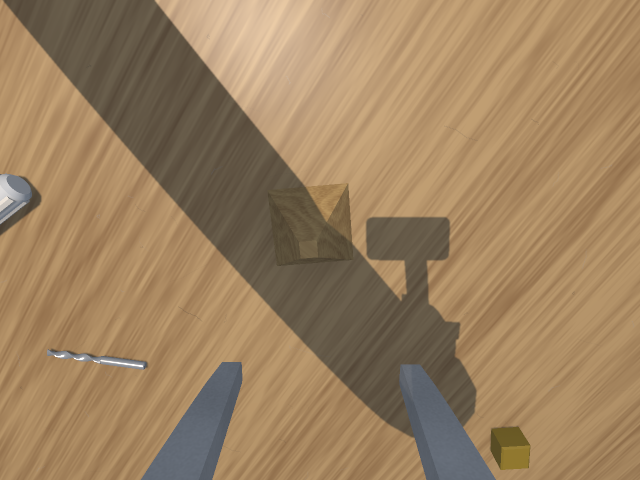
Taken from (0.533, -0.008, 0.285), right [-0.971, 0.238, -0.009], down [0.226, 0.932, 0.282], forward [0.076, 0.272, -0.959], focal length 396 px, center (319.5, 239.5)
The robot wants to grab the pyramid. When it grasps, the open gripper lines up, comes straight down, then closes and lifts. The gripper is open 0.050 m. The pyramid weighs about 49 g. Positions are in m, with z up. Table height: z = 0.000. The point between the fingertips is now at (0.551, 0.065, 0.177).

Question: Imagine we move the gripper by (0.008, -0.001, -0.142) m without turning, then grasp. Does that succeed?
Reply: Yes.
